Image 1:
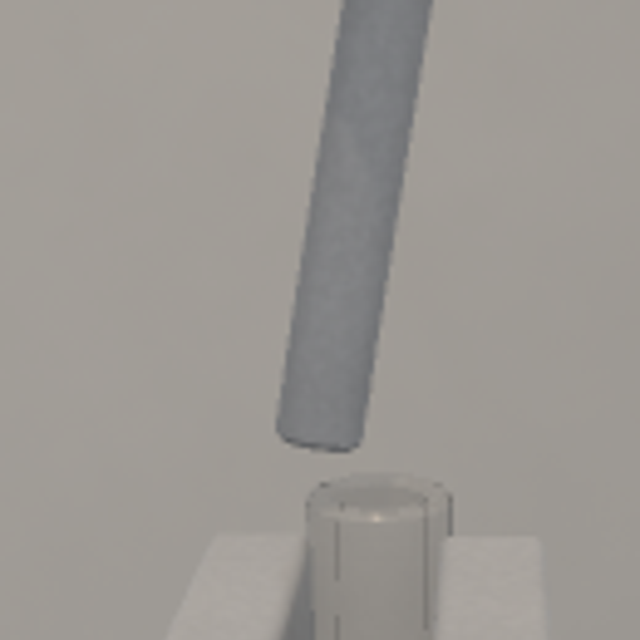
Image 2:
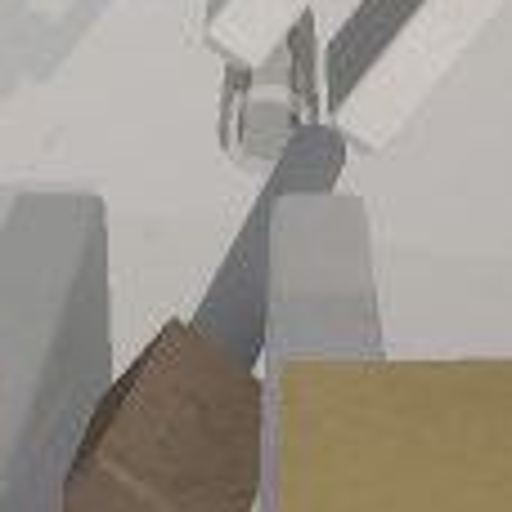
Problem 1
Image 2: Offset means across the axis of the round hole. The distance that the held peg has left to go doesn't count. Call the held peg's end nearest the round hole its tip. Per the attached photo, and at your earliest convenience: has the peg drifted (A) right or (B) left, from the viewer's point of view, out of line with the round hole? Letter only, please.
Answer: A
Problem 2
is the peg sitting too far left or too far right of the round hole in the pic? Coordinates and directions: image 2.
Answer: too far right
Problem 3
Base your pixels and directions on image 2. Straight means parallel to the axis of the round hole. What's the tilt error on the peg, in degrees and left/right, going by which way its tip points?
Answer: 11° right
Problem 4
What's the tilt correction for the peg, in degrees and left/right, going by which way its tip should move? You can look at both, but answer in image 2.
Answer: 11° left
